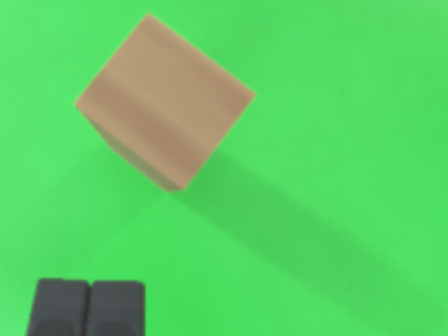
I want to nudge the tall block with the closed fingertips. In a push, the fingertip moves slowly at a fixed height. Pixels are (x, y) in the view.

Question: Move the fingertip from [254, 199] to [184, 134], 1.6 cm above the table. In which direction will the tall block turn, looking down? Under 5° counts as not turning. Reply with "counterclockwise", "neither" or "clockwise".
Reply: counterclockwise
